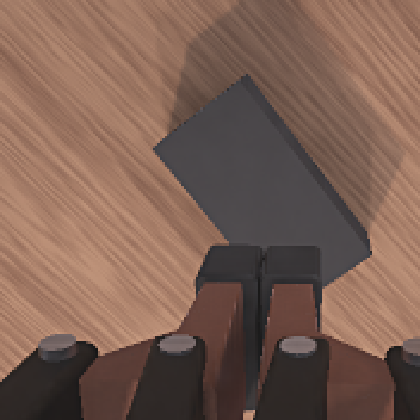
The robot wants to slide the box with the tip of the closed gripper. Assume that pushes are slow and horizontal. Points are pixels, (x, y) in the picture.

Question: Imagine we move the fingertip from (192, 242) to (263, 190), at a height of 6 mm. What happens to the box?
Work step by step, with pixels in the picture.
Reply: In the picture, it goes mostly right.
The center of mass is at (266, 193). Projected to the push's height, it's at (268, 188).
The push's line passes through the center of mass.
Pushing right, through the center of mass, slides it with almost no turn.
Answer: It slides along with almost no turn.
